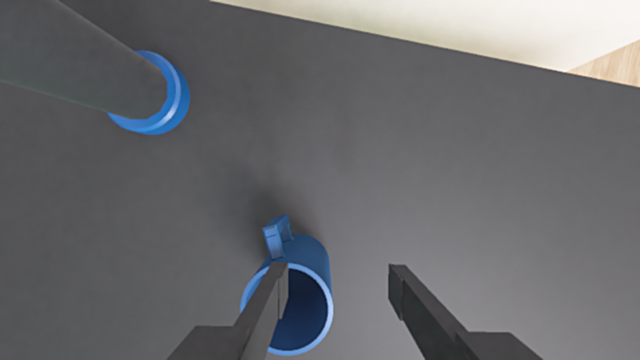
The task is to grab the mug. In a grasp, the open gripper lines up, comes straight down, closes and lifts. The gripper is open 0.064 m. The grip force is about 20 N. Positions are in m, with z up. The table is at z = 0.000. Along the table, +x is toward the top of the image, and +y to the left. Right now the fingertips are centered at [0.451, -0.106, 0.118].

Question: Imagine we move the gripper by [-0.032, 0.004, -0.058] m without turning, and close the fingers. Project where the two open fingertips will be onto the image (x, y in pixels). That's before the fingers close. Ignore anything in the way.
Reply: [293, 285] and [364, 286]

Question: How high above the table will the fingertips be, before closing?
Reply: 0.060 m

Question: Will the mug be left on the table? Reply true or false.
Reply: false
